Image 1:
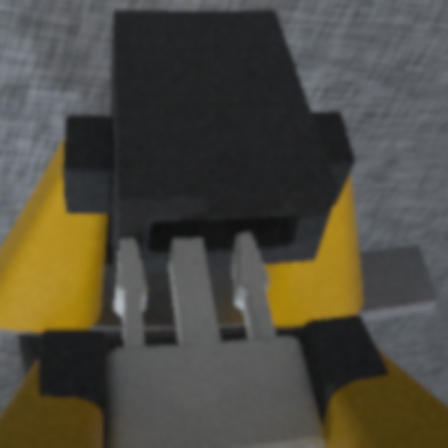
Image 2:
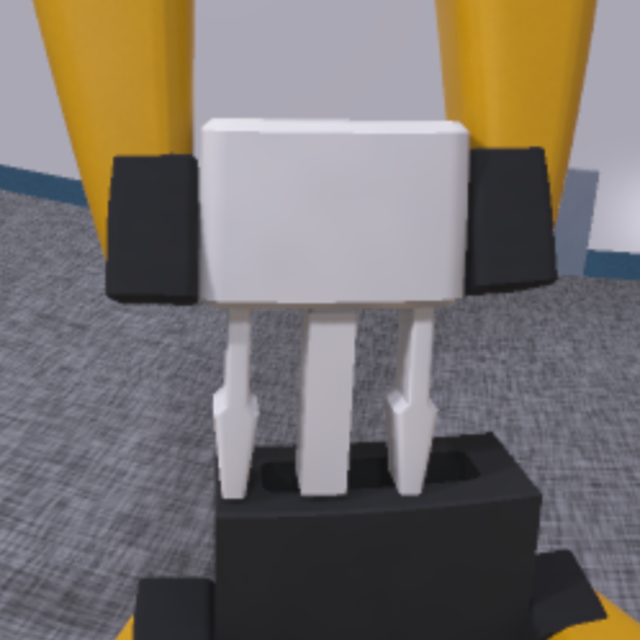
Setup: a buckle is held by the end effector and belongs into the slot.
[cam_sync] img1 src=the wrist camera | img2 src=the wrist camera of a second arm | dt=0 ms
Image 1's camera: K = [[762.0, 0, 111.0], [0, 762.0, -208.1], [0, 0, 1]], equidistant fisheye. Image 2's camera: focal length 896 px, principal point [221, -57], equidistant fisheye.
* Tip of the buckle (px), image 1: [185, 251]
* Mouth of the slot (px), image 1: [224, 235]
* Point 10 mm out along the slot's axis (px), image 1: [231, 281]
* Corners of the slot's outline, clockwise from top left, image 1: [150, 220], [301, 214], [292, 246], [146, 252]
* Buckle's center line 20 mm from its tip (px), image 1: [199, 346]
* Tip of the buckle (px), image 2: [319, 484]
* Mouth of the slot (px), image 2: [369, 472]
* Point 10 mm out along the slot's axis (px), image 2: [372, 395]
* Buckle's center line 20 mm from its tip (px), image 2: [328, 319]
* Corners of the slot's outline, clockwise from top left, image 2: [260, 461], [464, 450], [483, 478], [263, 492]
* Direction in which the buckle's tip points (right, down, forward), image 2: [-0.03, 0.99, -0.16]
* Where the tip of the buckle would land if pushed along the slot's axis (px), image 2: [319, 487]
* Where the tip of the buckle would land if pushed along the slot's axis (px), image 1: [184, 248]

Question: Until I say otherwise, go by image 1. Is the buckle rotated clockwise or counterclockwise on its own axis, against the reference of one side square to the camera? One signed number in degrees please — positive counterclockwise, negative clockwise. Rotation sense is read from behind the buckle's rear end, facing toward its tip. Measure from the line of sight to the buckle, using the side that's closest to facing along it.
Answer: -10

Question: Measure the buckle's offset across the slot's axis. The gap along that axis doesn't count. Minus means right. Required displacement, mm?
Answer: -7 mm

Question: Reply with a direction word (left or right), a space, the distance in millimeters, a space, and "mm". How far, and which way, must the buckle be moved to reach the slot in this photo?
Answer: right 7 mm

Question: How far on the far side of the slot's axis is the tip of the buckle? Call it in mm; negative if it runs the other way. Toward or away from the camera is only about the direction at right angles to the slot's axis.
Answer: +2

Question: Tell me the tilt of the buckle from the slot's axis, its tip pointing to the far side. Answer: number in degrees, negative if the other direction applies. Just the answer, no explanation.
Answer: +1

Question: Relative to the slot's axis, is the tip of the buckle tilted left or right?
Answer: Left

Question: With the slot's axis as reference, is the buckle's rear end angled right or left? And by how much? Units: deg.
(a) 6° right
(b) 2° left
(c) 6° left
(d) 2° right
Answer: d
